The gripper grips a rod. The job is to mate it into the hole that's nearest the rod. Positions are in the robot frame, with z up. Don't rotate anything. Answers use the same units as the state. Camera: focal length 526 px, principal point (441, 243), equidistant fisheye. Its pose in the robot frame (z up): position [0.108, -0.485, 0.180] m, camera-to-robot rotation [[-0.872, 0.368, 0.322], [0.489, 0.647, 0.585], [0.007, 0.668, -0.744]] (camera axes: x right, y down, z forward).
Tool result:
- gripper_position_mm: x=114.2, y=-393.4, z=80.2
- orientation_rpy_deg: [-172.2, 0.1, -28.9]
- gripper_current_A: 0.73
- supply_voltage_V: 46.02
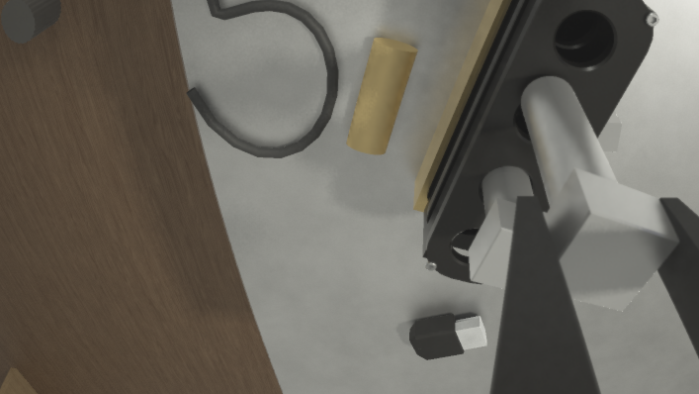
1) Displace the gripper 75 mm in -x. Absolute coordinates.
x=39.2, y=-393.4, z=80.2
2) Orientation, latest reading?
[-172.2, 0.1, -28.9]
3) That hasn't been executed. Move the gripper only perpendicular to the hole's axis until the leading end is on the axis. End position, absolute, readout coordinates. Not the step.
x=118.8, y=-385.3, z=80.2
